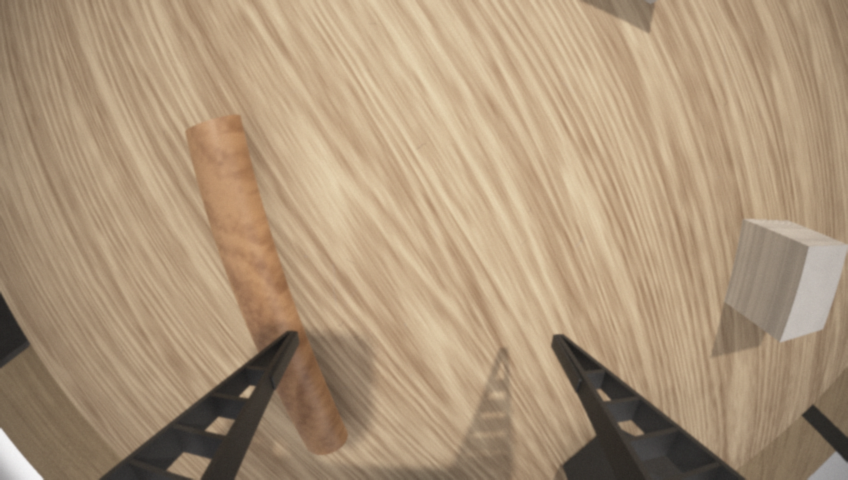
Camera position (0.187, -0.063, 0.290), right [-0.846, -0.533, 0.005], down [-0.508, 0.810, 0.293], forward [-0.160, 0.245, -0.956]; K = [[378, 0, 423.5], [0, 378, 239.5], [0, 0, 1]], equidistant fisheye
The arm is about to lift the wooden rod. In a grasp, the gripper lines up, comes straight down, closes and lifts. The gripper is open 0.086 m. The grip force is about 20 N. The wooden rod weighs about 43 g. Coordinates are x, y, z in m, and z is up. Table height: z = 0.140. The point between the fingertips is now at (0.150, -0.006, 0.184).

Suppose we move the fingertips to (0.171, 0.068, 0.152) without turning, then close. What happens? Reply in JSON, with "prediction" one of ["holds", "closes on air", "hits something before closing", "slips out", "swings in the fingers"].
{"prediction": "holds"}

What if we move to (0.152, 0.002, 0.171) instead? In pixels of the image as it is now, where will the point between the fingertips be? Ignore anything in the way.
(407, 335)

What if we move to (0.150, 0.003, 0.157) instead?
(413, 322)

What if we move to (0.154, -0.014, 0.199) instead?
(427, 345)

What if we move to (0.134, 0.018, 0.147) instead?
(426, 352)

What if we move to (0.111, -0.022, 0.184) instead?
(544, 355)
